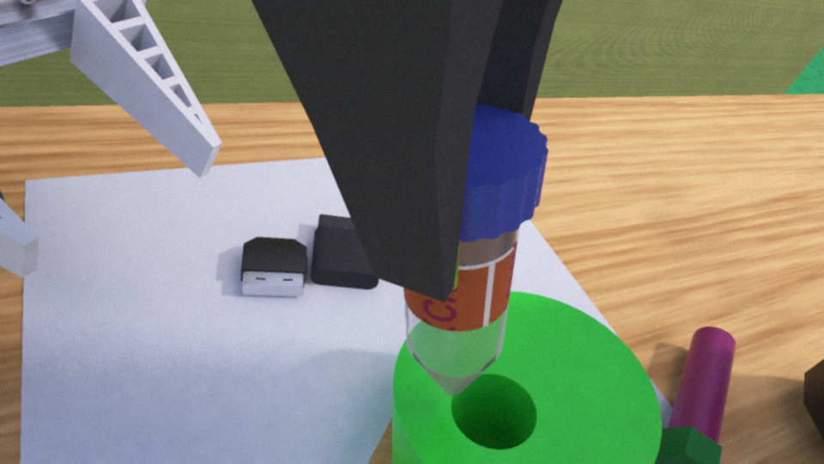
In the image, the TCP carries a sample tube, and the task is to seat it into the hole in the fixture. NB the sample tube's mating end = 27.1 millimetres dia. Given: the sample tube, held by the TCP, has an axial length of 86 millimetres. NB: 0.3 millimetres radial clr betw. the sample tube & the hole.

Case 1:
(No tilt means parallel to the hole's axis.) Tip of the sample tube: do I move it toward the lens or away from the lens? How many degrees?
Toward the lens, 2°

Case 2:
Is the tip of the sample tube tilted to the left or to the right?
The tip is tilted to the right.

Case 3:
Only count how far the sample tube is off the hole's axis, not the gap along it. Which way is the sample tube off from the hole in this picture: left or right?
left

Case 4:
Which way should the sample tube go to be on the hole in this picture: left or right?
right

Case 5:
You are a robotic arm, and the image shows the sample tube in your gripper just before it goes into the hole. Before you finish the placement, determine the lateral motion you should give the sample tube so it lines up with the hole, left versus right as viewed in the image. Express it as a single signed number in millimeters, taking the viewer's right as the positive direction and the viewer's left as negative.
+14.1 mm
